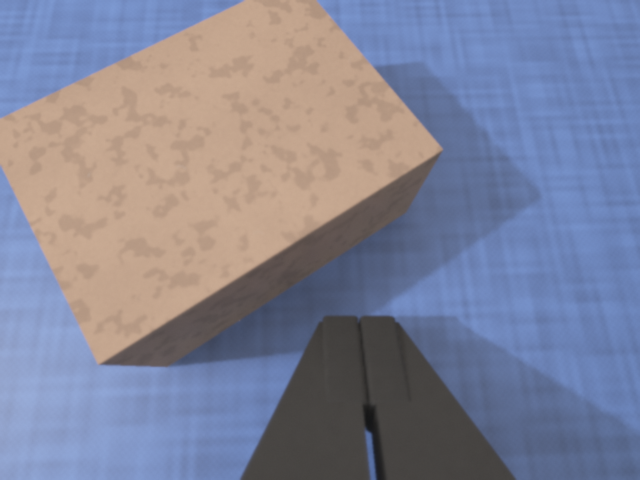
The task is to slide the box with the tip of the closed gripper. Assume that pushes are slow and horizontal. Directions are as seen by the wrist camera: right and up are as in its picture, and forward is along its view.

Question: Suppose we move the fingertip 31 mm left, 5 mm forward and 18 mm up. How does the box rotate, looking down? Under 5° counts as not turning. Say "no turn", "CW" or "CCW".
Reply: CW
